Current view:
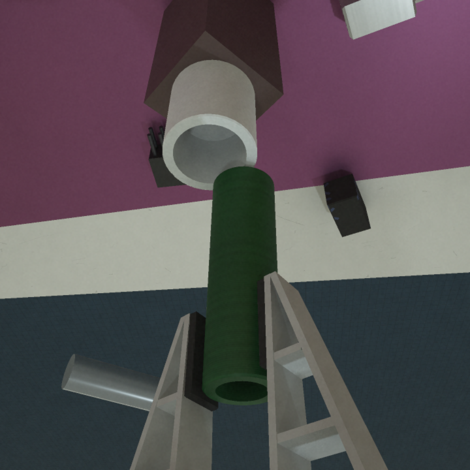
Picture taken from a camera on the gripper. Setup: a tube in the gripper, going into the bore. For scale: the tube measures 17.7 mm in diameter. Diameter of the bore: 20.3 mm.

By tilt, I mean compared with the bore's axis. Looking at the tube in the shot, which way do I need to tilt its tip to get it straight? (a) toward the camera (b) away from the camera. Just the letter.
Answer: b

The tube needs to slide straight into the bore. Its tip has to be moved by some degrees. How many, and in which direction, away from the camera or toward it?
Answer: 6.1 degrees, away from the camera.

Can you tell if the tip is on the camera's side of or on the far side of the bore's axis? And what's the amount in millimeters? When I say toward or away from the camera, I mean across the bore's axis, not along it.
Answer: 10.6 mm to the far side

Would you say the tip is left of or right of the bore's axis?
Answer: Right

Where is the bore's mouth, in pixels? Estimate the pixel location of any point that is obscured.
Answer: (209, 155)

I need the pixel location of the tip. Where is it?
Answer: (243, 188)

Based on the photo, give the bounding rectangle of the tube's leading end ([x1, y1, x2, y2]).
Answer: [213, 166, 274, 208]

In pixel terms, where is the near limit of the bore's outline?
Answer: (209, 124)

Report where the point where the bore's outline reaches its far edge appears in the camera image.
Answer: (210, 183)

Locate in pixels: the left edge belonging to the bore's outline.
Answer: (172, 154)

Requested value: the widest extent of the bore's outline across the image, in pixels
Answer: 74

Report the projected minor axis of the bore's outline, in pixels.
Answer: 59

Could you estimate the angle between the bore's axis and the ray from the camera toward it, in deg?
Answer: 37.7

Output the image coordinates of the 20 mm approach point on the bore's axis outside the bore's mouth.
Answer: (206, 205)

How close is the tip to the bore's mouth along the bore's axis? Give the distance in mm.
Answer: 1.1 mm

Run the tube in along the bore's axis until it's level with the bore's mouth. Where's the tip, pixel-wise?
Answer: (243, 185)

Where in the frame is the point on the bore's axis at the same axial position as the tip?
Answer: (209, 157)

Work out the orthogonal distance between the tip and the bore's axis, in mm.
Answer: 14.4
